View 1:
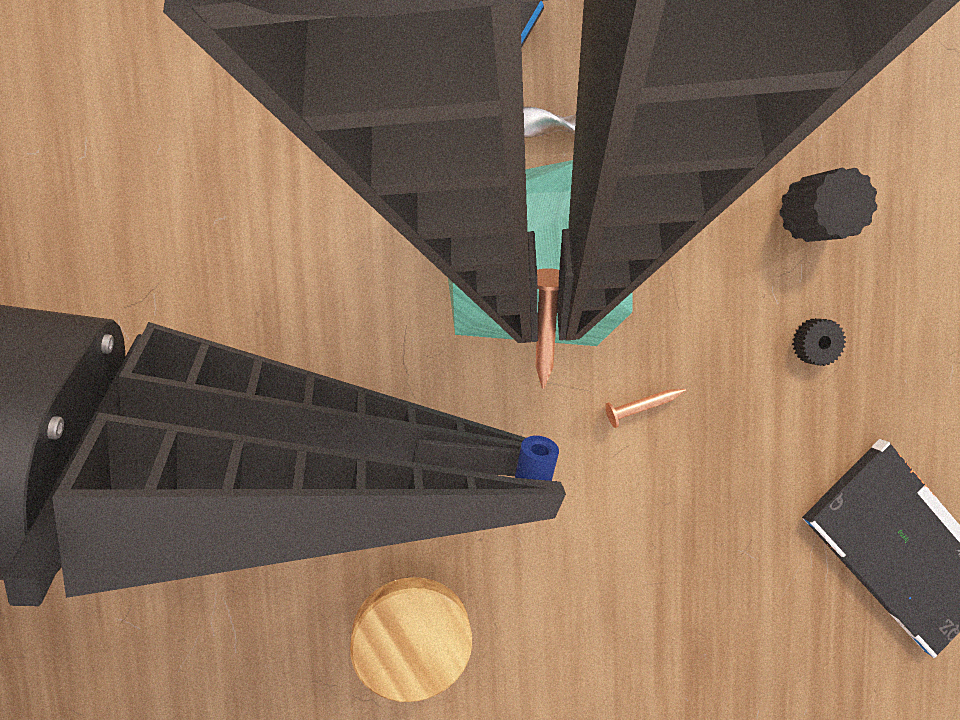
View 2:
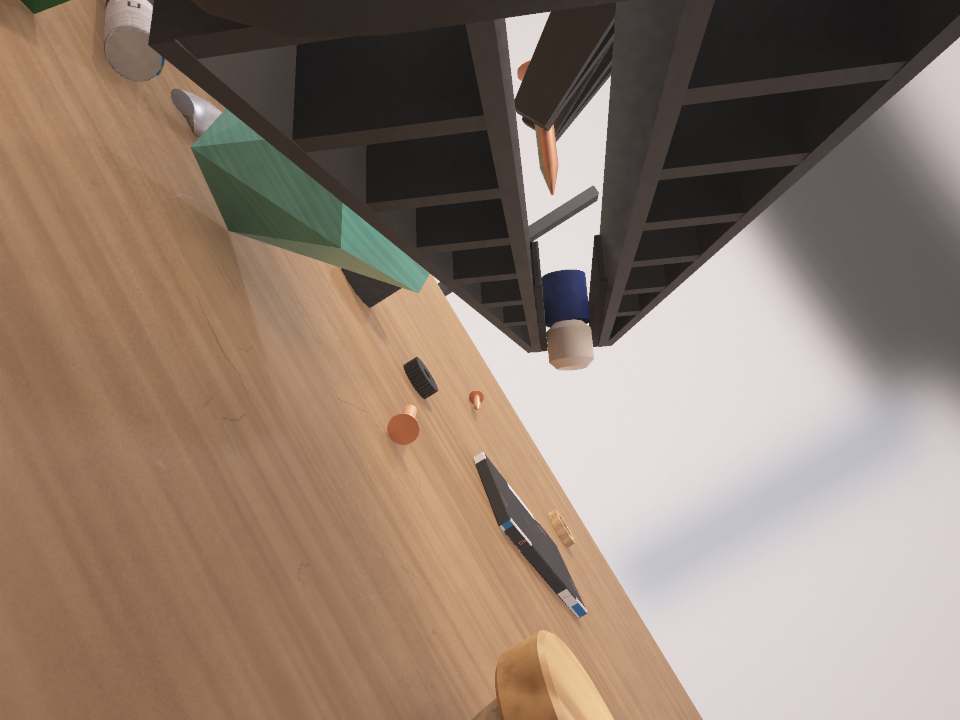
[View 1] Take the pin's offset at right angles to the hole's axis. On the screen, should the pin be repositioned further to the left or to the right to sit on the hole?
It should be repositioned further to the right.

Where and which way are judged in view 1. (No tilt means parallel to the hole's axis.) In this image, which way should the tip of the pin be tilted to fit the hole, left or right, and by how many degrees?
Left, 7 degrees

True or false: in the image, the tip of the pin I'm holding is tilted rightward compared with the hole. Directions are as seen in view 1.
True

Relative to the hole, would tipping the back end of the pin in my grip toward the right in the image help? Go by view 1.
Yes
